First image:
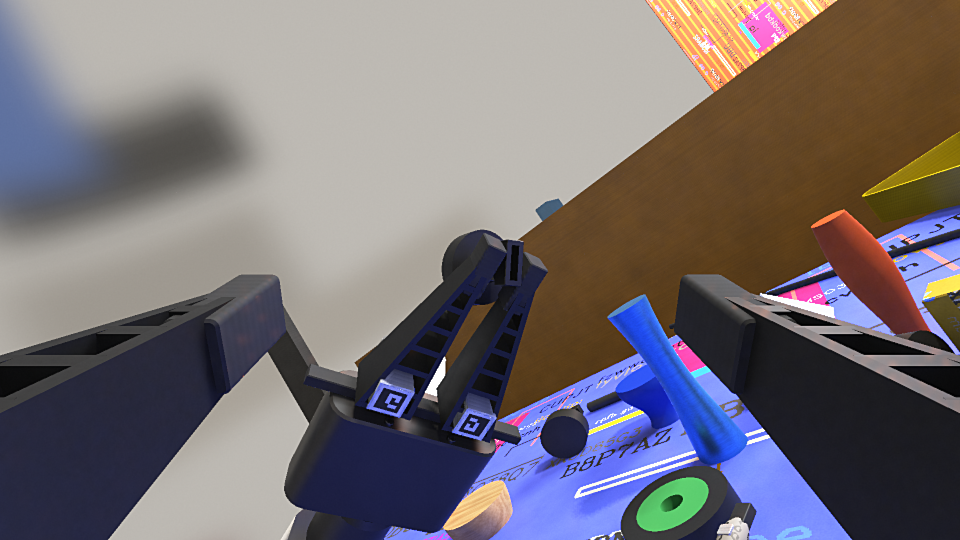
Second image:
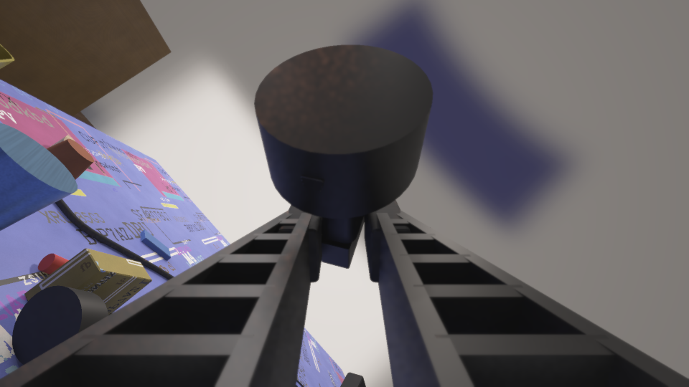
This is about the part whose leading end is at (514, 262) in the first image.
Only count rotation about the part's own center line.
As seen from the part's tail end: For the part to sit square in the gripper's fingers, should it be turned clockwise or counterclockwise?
Counterclockwise
